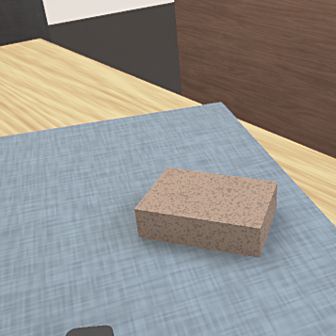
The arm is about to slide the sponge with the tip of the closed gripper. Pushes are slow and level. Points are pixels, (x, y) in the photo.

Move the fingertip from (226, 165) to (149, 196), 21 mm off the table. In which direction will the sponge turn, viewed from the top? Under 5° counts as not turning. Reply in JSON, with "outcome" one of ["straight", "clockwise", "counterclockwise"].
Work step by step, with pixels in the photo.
In the photo, it goes mostly left.
The center of mass is at (209, 208). Projected to the push's height, it's at (209, 201).
The push's line passes above the center of mass.
Pushing left, above the center of mass, turns it counterclockwise.
Answer: {"outcome": "counterclockwise"}
